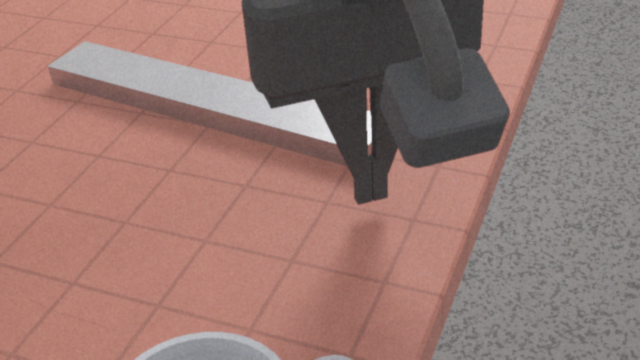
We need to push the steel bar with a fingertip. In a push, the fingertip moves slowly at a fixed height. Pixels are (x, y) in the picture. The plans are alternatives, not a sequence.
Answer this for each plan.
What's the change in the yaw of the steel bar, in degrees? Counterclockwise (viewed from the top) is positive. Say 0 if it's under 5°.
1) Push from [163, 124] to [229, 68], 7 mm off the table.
-30
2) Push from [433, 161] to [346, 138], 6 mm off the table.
0
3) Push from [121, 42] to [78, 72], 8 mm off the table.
13
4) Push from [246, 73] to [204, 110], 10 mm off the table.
-16
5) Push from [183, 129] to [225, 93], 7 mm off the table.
18
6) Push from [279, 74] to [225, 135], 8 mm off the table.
-27
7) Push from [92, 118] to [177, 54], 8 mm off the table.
-29
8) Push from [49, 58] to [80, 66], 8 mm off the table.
0
